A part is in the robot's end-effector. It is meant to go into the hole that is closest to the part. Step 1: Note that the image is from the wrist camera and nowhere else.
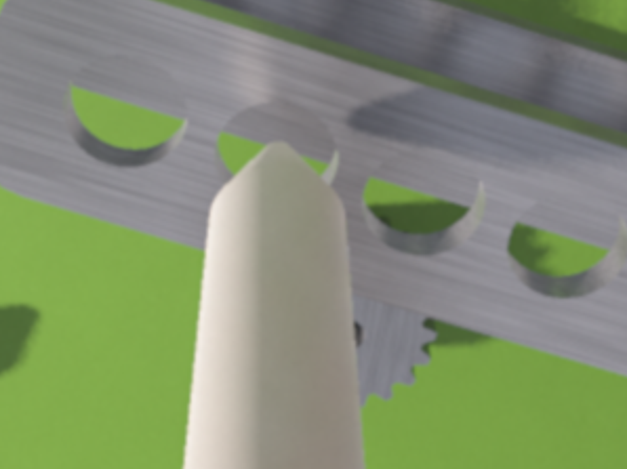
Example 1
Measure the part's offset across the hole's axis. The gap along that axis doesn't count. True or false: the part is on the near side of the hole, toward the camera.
True
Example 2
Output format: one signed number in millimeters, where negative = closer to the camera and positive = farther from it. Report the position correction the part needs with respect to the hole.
6
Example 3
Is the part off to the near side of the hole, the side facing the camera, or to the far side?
near
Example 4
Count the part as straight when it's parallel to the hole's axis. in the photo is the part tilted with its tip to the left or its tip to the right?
left
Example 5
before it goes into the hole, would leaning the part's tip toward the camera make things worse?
yes
